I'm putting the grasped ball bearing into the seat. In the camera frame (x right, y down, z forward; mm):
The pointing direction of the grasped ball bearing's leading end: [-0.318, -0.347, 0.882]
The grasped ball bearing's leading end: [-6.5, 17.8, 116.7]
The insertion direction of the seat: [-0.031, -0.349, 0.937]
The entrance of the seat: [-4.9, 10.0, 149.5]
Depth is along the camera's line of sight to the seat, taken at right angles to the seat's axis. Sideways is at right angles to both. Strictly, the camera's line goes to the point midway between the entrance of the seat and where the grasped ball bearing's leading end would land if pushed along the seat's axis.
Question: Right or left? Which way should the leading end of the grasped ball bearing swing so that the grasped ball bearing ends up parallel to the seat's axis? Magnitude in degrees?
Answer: Right, 17 deg

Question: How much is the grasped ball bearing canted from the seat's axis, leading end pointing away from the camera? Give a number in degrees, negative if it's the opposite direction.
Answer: 0

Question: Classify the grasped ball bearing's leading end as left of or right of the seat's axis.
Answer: Left

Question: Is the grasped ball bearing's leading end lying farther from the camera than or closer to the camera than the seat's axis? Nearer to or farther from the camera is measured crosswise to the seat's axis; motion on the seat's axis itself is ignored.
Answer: Closer
